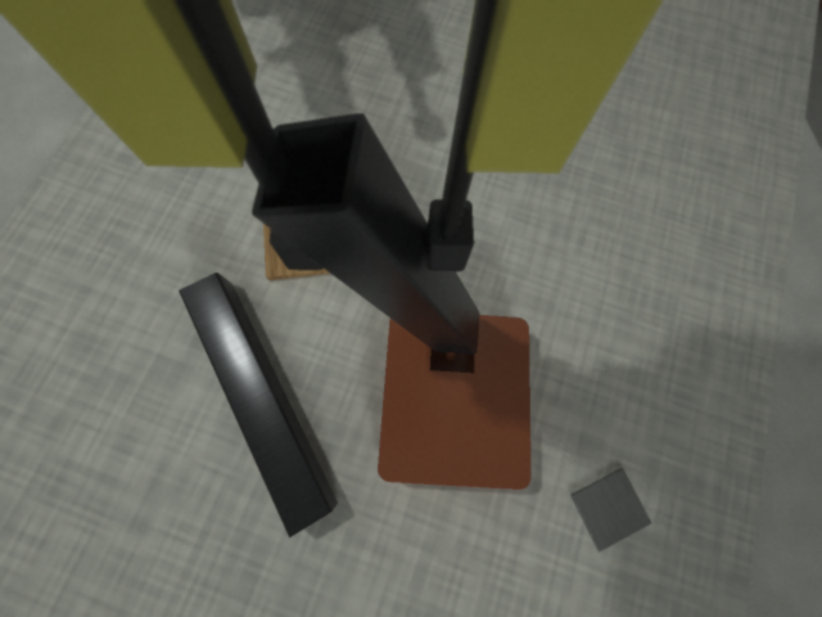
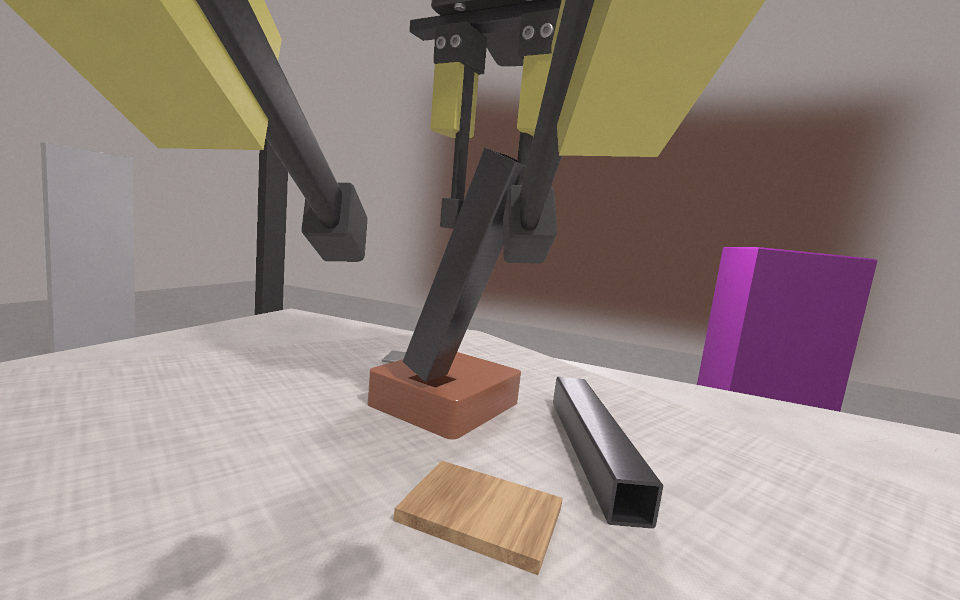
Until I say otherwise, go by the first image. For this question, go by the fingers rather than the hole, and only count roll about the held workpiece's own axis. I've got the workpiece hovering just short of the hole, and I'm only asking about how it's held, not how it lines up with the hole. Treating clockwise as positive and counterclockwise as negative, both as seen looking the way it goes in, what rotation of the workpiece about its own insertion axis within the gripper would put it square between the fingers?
-8°
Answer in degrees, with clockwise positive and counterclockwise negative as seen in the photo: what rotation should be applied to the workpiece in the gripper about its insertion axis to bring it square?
-8°
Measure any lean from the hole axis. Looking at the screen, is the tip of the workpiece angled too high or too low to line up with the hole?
Too low
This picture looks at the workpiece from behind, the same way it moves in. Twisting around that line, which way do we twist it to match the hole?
Counterclockwise.
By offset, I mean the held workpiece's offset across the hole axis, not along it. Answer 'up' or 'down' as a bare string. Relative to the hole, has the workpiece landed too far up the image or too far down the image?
up
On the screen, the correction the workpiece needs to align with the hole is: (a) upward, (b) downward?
(b) downward
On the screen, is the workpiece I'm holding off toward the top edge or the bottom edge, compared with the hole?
top
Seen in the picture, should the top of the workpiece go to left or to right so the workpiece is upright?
right
